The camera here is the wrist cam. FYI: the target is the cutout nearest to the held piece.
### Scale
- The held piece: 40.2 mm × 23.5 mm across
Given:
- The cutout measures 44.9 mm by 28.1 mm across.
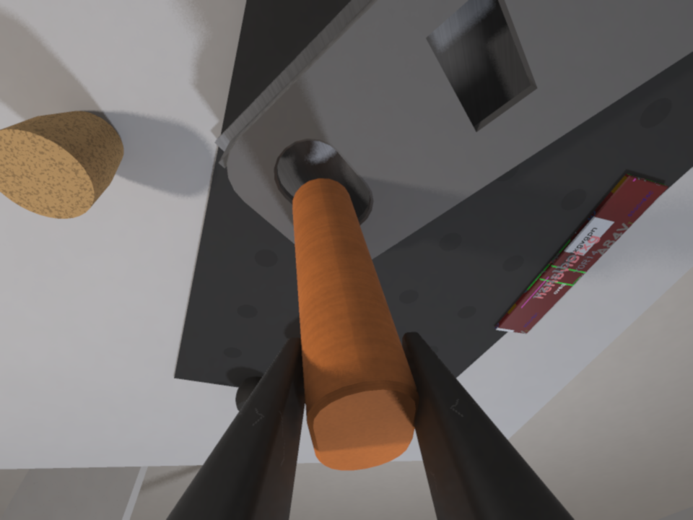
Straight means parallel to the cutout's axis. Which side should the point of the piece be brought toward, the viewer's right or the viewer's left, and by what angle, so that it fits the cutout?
The viewer's right, 5°
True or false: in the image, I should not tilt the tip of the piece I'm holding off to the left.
True
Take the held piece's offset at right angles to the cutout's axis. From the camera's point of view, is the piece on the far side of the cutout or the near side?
The far side
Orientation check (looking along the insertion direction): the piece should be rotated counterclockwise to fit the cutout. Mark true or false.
True
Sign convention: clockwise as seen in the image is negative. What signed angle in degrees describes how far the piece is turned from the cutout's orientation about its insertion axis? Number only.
-36
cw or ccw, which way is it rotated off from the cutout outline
cw
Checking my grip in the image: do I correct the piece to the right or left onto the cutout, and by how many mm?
Right, 1.6 mm
